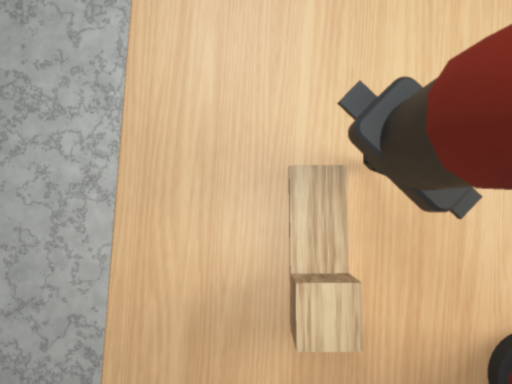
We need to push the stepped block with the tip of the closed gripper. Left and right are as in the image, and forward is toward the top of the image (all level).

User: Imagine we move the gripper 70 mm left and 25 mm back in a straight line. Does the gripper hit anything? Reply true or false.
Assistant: true
